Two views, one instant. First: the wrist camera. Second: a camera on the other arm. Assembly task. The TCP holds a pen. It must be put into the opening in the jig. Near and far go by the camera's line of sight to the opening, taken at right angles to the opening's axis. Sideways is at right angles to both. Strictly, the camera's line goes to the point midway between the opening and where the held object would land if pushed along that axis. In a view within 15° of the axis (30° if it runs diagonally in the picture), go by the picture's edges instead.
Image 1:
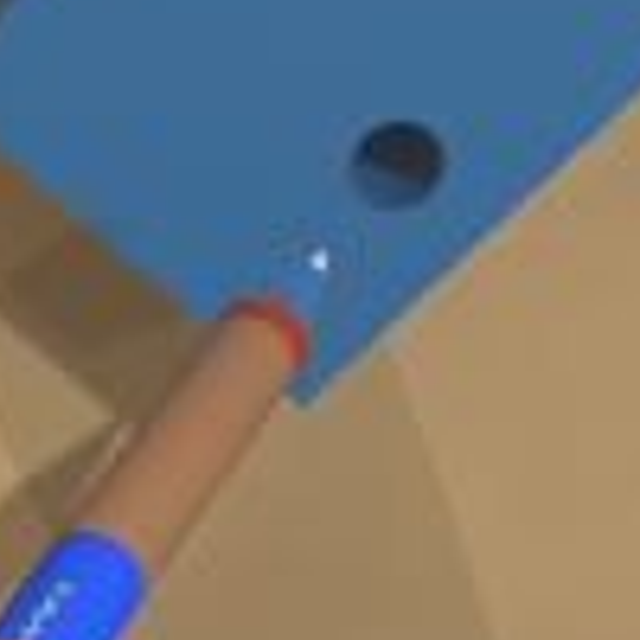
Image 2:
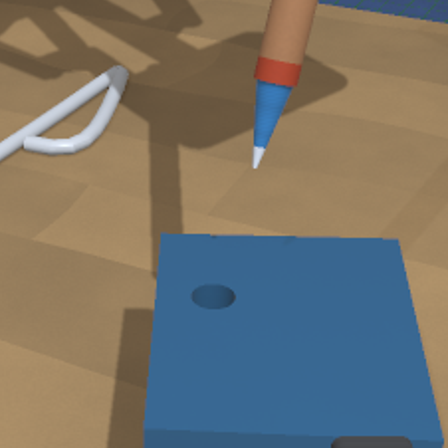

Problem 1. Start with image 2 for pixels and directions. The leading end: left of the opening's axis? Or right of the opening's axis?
right

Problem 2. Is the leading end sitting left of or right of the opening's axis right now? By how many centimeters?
right, 0.69 cm

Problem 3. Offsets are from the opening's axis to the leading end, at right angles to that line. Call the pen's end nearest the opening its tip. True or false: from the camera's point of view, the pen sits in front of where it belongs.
False

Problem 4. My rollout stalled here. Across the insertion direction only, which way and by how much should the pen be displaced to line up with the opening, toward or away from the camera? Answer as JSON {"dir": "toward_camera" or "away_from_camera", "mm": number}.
{"dir": "toward_camera", "mm": 5.4}

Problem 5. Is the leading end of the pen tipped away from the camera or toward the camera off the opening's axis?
toward

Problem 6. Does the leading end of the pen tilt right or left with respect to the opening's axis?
left

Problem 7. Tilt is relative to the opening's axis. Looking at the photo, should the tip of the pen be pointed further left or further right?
It should be pointed further right.
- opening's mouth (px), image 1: (396, 166)
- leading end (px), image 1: (323, 255)
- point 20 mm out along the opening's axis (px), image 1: (414, 235)
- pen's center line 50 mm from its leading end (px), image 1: (126, 530)
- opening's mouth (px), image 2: (213, 296)
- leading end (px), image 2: (254, 167)
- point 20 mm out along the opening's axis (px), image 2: (216, 212)
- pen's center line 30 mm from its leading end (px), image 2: (292, 11)
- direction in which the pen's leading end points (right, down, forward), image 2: [-0.18, 0.93, 0.31]
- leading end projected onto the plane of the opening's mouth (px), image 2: (247, 283)
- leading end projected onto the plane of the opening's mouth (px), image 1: (306, 159)
